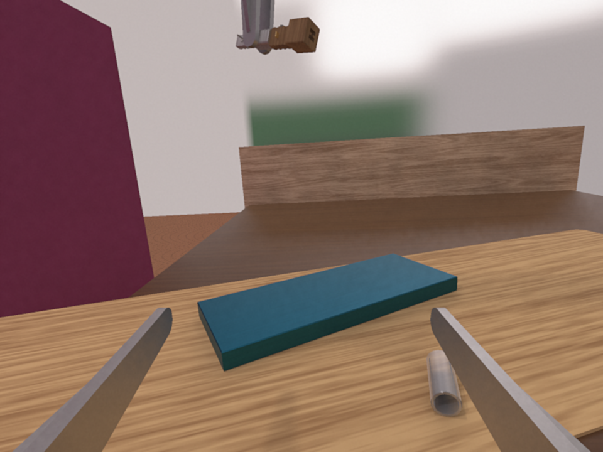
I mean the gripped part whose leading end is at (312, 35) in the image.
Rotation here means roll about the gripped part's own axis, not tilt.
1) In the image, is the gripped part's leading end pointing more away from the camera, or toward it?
Toward
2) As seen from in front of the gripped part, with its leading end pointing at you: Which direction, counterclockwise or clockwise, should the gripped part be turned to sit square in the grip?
Counterclockwise
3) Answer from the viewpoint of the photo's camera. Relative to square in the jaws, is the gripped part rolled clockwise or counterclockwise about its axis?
Clockwise
